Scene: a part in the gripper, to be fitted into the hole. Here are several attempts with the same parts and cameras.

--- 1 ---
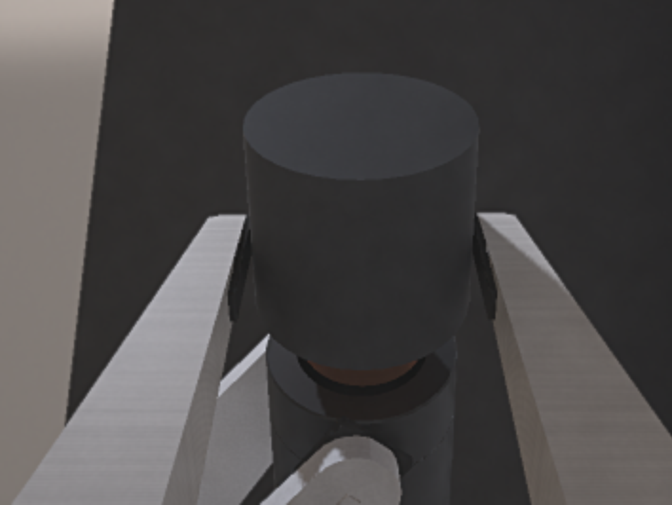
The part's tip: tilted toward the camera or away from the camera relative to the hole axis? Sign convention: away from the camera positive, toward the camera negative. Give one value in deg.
0.2
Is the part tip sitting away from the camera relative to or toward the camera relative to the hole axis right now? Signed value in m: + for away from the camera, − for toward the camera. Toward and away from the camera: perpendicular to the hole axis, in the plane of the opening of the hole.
-0.0004

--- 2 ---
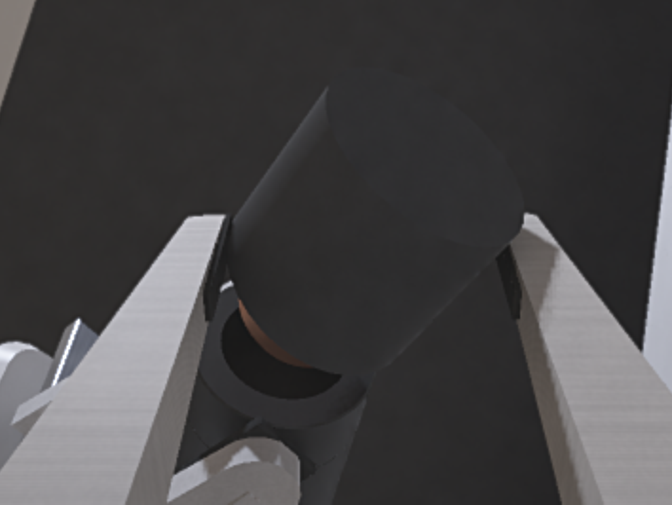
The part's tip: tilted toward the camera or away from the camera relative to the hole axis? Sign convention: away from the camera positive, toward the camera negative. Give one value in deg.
3.2
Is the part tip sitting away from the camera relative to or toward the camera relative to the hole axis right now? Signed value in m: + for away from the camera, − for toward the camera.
0.0021

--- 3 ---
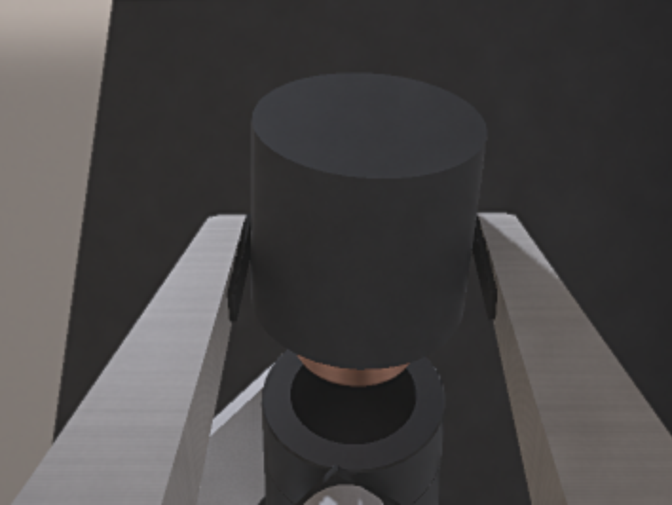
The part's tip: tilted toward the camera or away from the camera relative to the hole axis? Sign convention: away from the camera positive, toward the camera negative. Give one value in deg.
-0.1
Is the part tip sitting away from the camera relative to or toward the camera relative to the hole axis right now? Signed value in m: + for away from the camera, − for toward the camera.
-0.0020
